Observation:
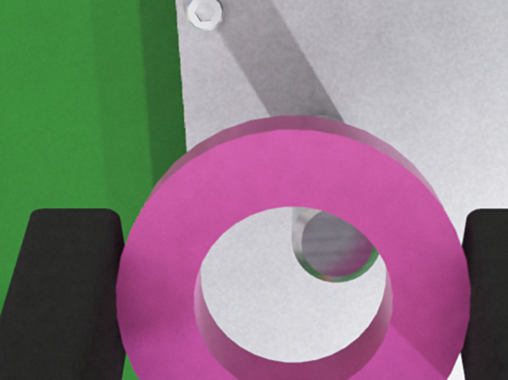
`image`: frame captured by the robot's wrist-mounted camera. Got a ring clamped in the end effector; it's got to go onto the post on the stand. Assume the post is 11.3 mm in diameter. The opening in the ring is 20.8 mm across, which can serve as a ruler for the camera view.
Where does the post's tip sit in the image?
[337, 242]
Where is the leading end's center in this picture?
[293, 275]
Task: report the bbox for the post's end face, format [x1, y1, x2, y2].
[301, 207, 373, 276]
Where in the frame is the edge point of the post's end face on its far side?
[339, 276]
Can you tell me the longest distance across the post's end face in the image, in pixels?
72
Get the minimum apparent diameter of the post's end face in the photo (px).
69
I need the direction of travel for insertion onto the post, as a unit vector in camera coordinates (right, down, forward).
[0.00, -0.12, 0.99]
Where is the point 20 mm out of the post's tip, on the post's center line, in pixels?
[346, 303]
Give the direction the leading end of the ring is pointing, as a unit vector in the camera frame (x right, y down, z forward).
[0.00, -0.16, 0.99]
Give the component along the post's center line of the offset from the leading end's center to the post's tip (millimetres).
11
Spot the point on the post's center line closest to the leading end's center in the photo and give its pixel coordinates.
[341, 271]
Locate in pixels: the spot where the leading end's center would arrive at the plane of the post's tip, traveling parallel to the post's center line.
[293, 246]
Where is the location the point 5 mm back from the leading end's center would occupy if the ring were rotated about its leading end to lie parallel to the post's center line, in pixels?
[293, 292]
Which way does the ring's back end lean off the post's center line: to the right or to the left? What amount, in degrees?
0°
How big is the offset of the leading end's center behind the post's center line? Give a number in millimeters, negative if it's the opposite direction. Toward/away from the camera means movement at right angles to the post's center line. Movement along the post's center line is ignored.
0
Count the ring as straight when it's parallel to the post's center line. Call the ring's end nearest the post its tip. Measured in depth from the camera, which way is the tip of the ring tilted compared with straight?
Toward the camera
